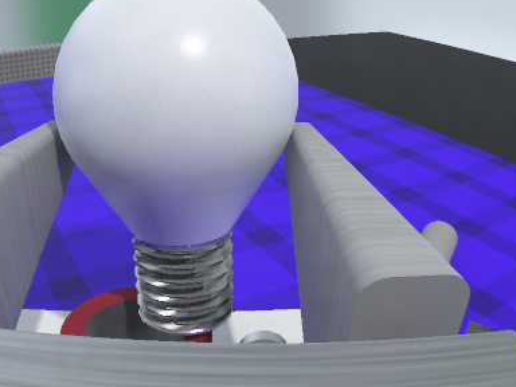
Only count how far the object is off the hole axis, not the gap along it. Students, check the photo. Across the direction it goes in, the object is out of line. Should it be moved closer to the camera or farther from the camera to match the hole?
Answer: Closer
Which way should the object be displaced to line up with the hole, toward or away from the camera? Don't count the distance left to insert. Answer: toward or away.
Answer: toward
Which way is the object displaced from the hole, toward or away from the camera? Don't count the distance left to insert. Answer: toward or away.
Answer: away
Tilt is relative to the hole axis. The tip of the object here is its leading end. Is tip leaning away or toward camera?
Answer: toward
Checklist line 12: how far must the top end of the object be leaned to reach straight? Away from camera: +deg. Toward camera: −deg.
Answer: -6°
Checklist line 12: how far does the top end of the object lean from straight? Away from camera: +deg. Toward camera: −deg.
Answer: 6°
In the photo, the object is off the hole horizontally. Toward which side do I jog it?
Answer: The left side
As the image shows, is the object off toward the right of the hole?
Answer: Yes
